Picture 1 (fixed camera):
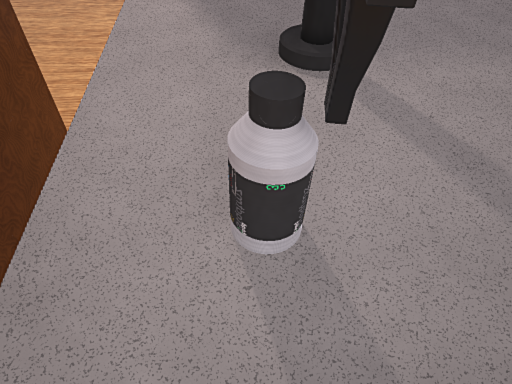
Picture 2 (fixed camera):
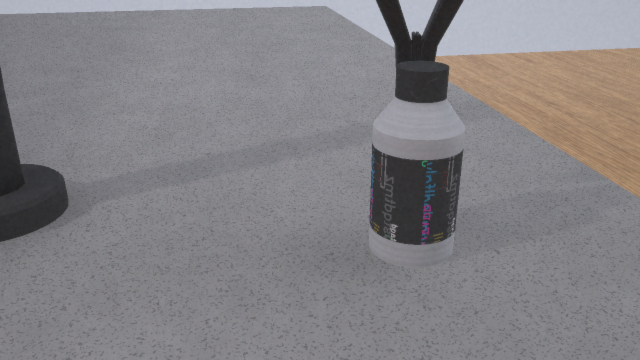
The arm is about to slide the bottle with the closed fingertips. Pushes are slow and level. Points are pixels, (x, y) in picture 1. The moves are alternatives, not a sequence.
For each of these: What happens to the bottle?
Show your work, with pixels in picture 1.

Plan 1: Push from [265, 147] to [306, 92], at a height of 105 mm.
Center of mass: [269, 177]
The push is 105 mm up, and the edge of the base is 25 mm past the center of mass.
Tipping takes table friction over about 0.2, and most tables have more.
Answer: It starts to tip over.

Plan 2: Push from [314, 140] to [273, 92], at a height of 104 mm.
Center of mass: [269, 177]
The push is 104 mm up, and the edge of the base is 25 mm past the center of mass.
Tipping takes table friction over about 0.2, and most tables have more.
Answer: It starts to tip over.
